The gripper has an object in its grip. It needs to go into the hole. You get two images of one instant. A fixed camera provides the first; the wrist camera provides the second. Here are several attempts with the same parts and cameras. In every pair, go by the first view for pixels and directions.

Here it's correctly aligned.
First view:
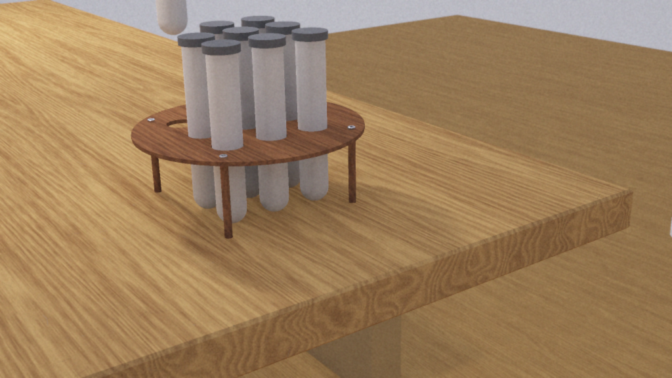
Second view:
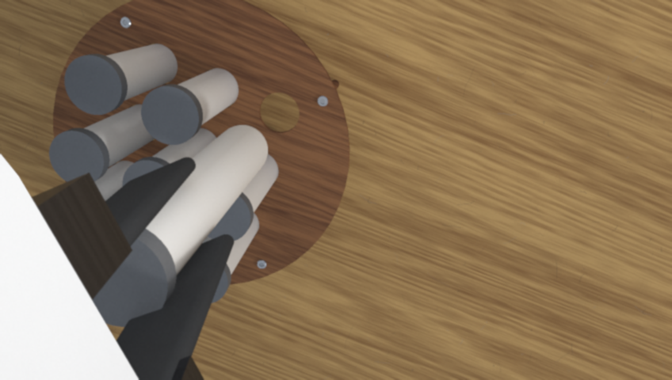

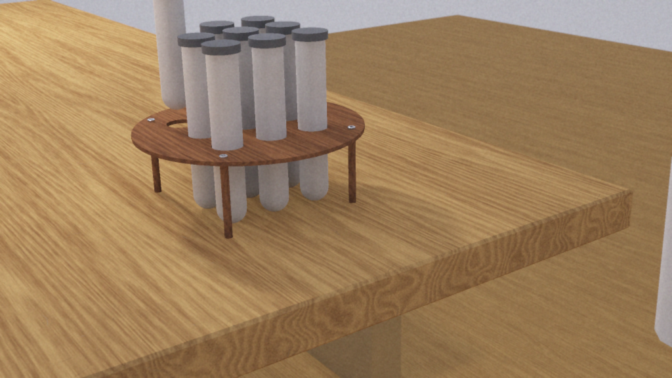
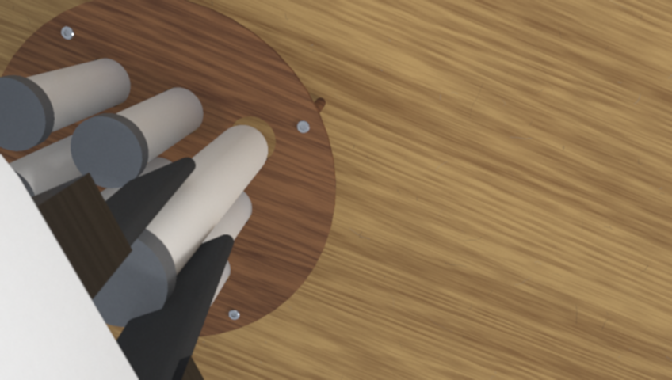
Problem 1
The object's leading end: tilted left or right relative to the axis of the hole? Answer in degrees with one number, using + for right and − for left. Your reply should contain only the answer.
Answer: 0
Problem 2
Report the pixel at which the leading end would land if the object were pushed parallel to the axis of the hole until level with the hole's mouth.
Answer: [178, 123]
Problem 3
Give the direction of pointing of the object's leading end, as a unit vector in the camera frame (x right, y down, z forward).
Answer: [0.02, 0.94, 0.35]
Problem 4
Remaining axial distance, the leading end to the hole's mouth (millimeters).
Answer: 10 mm

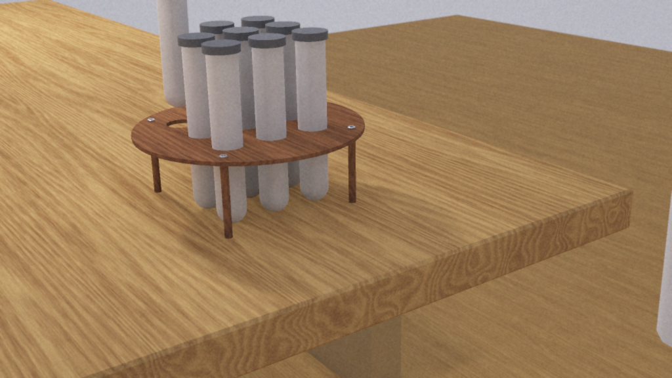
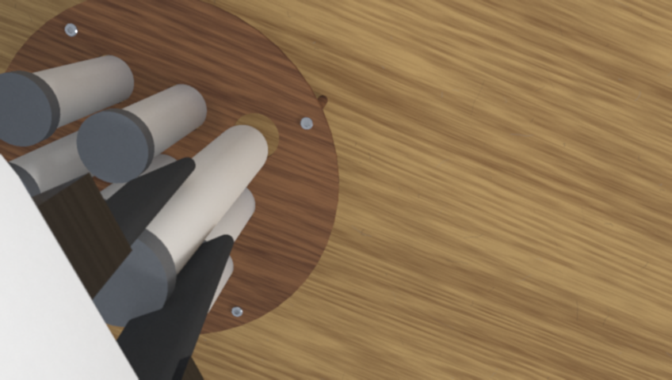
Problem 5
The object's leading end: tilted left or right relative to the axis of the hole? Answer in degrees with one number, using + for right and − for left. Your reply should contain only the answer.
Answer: 0
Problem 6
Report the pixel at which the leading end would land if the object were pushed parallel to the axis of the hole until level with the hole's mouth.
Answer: [181, 123]
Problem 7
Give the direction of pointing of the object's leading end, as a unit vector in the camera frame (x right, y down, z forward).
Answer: [0.01, 0.94, 0.35]
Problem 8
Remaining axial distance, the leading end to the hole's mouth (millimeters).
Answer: 11 mm
